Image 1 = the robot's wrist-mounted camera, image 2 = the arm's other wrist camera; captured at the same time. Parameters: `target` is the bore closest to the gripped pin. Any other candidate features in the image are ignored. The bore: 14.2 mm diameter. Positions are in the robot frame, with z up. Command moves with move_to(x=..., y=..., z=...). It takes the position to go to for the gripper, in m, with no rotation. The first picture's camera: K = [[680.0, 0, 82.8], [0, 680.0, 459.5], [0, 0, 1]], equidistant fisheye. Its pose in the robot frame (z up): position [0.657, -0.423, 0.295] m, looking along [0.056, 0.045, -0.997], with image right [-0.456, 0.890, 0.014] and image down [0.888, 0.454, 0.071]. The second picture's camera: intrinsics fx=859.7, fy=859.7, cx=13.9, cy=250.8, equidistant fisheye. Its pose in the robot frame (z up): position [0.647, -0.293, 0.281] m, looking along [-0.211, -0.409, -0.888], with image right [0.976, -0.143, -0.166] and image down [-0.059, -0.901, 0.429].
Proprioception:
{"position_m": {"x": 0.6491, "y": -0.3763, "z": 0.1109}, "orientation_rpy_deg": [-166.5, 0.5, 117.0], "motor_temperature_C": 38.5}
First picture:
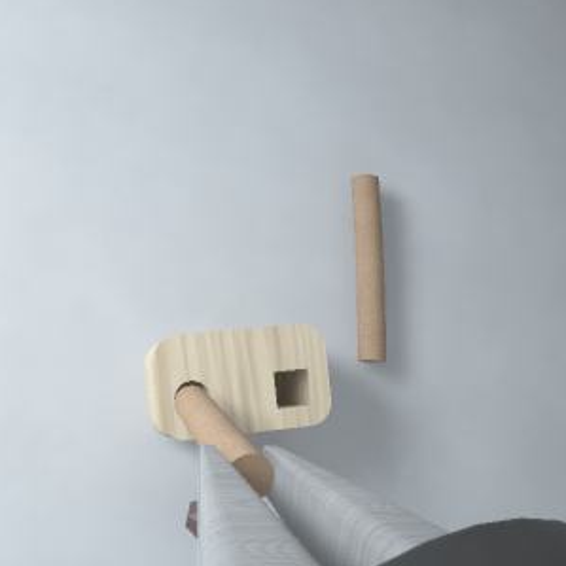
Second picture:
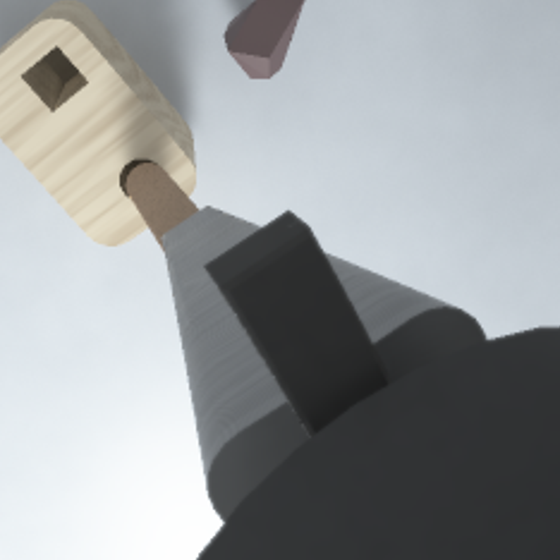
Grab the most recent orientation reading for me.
[-166.5, 0.5, 117.0]
